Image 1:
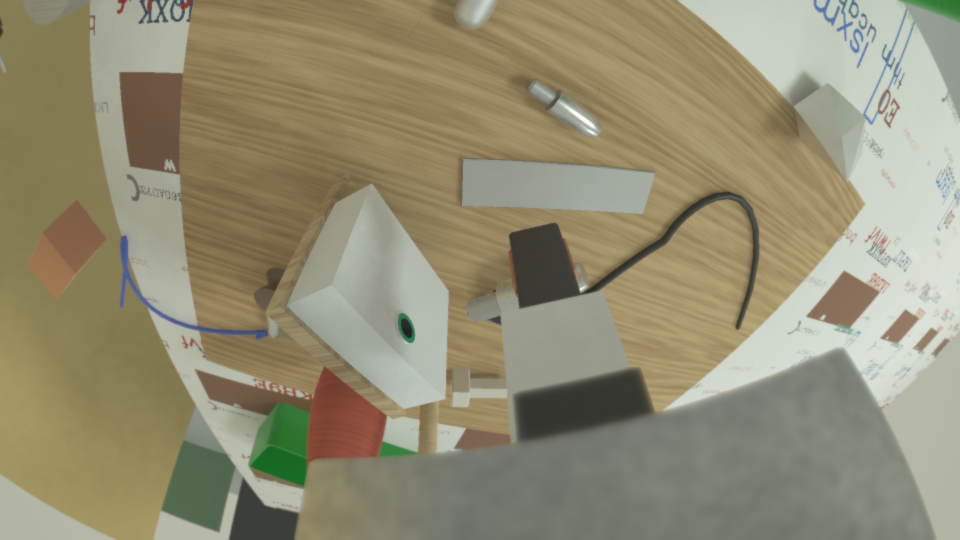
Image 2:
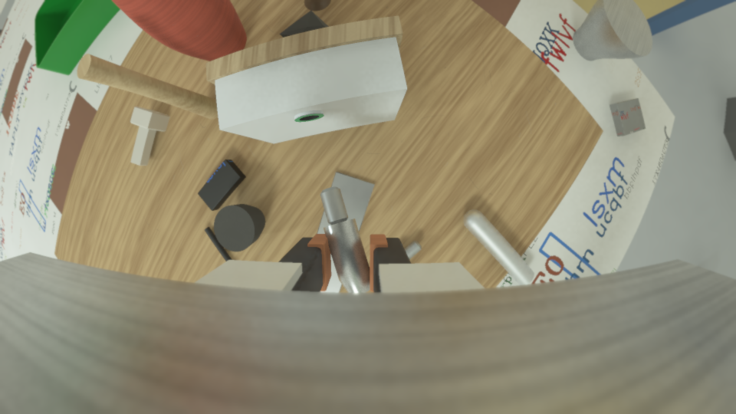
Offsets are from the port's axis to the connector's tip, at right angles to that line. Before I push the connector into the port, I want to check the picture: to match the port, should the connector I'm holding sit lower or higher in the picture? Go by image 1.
higher
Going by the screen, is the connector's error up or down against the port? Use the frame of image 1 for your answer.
The error is down on the screen.
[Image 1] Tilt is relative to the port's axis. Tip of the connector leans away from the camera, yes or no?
Yes
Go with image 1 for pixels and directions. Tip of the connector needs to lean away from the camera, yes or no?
No
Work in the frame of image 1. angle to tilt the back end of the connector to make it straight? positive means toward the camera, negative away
-11°
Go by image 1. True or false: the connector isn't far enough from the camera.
True
